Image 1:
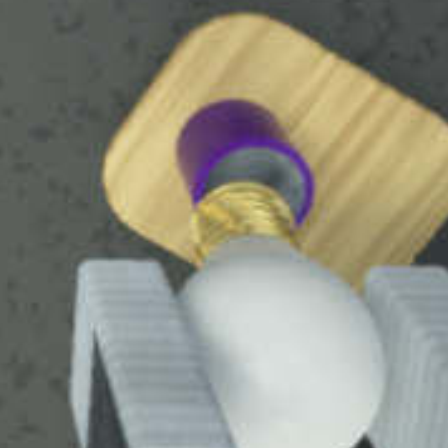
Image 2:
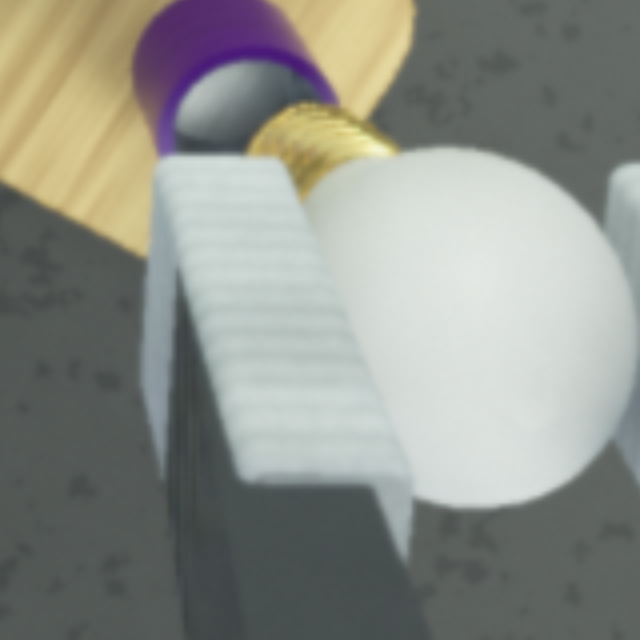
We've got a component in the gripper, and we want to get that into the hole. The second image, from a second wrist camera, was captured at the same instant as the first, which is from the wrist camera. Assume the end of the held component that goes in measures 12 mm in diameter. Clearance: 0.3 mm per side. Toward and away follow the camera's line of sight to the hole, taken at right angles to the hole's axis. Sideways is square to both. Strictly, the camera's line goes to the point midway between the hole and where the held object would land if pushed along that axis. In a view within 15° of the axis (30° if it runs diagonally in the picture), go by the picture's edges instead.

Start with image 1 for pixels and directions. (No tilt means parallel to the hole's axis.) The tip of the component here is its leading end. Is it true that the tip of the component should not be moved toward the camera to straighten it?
Yes

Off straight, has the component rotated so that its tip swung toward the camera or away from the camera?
Toward the camera

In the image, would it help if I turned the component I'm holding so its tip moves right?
No

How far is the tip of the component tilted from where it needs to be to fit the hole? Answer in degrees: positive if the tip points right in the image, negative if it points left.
+8°

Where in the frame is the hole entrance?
(253, 193)

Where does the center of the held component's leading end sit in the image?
(242, 221)

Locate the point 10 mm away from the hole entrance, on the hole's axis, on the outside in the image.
(273, 230)

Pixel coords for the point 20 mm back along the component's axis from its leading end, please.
(263, 324)

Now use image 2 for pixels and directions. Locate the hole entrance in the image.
(251, 134)

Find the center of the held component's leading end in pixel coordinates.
(312, 174)

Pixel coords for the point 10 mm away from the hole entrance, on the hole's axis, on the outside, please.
(280, 192)

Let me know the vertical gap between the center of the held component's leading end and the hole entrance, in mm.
7.4

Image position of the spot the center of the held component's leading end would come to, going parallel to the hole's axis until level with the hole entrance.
(288, 131)

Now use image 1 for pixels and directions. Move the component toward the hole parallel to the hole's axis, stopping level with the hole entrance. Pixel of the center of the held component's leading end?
(229, 194)
